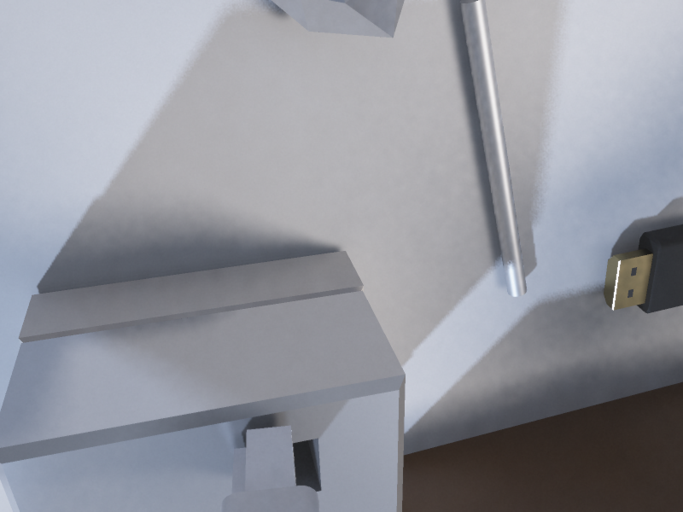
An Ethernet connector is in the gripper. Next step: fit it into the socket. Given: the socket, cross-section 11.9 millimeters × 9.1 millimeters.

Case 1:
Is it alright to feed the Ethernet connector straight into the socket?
Not yet. Swing the Ethernet connector's back end 7° right and 5° to the far side, pivoting on its leading end. Move the Ethernet connector 3.7 mm right and 6.4 mm to the far side. Then push it straight in.
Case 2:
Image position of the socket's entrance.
(299, 469)
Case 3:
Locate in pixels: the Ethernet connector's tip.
(271, 456)
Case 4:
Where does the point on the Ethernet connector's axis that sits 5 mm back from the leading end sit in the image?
(272, 480)
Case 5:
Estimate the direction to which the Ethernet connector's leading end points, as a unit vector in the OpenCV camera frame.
[-0.11, -0.42, 0.90]
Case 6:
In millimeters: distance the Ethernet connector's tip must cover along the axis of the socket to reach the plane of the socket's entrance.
2.0 mm
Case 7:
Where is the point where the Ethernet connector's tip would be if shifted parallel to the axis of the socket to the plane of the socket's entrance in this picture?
(270, 447)
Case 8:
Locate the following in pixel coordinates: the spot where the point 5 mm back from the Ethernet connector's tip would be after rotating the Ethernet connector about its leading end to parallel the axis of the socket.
(276, 481)
